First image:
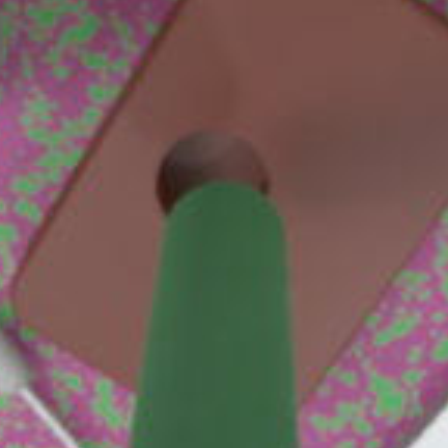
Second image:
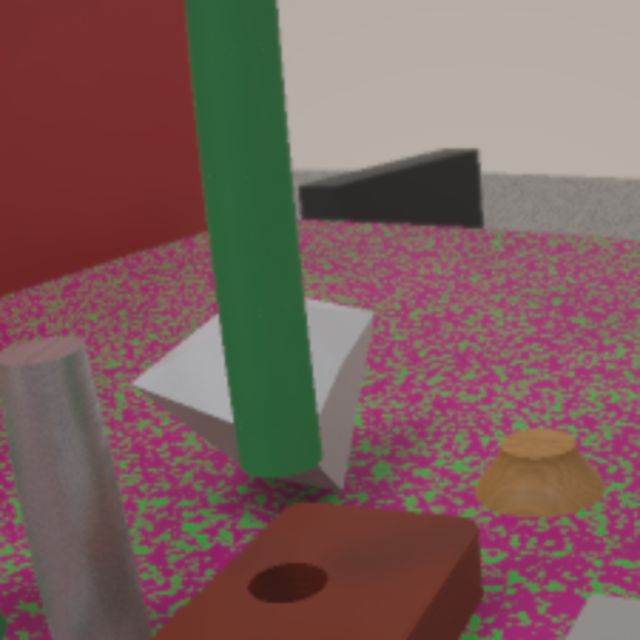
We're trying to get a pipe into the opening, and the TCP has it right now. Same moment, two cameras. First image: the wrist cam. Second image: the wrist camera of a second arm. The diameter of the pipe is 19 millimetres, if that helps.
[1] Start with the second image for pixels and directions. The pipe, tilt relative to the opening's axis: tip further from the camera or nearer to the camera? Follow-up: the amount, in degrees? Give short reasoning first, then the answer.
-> If it were straight, the pipe would be seen about 68° from end-on
It's seen about 68° from end-on
Its back end leans 68 - 68 = 0°
Final answer: 0 degrees

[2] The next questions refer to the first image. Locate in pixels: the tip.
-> [224, 242]

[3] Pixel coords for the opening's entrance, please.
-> [212, 186]

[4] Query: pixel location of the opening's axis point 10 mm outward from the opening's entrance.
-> [210, 202]

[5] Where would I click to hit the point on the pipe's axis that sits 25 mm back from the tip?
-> [222, 296]

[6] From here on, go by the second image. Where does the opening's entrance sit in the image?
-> [288, 582]

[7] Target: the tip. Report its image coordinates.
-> [281, 460]

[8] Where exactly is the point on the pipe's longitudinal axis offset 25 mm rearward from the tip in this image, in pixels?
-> [267, 354]

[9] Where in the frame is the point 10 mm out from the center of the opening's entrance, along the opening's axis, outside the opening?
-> [282, 545]

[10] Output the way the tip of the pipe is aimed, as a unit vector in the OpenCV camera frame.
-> [0.06, 0.93, 0.35]

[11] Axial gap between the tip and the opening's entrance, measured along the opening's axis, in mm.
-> 31.3 mm

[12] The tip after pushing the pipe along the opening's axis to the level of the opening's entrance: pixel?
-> [299, 581]

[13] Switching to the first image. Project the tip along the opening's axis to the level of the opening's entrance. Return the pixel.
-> [227, 188]
